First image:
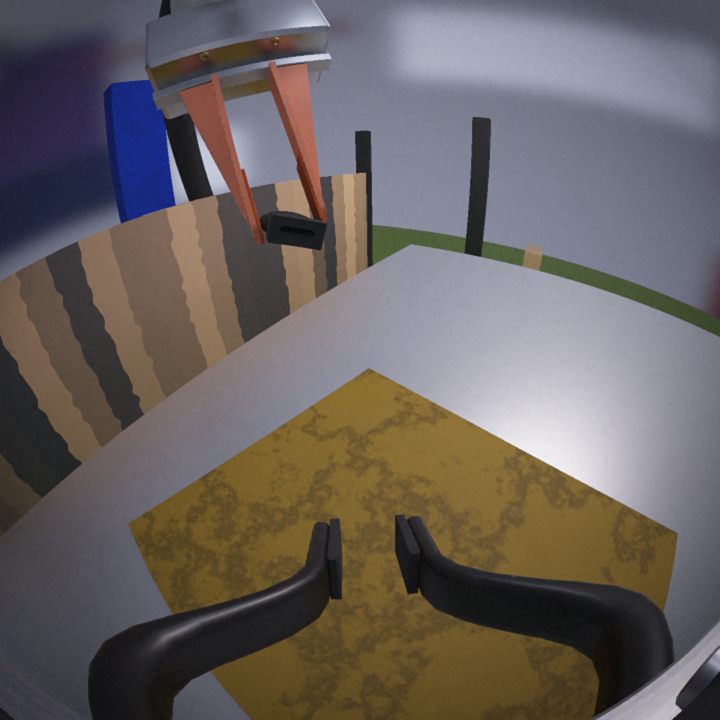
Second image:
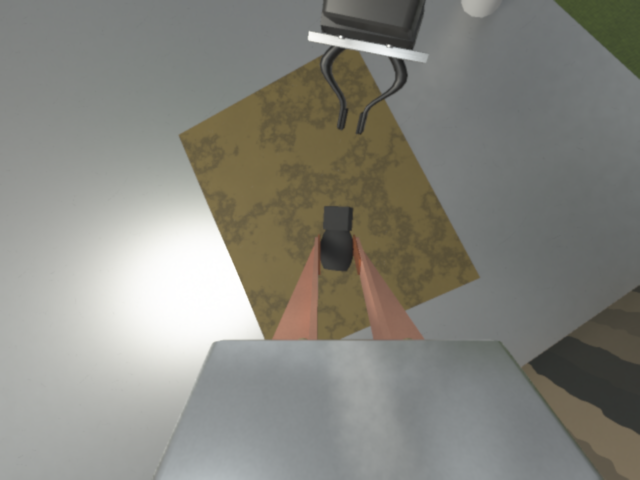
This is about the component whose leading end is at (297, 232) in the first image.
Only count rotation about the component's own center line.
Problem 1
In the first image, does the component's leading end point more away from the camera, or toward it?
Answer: toward
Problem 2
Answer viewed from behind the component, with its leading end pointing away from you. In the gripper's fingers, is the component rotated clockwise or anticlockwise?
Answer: anticlockwise
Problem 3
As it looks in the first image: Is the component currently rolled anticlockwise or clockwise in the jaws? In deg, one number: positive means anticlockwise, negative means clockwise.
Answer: -25
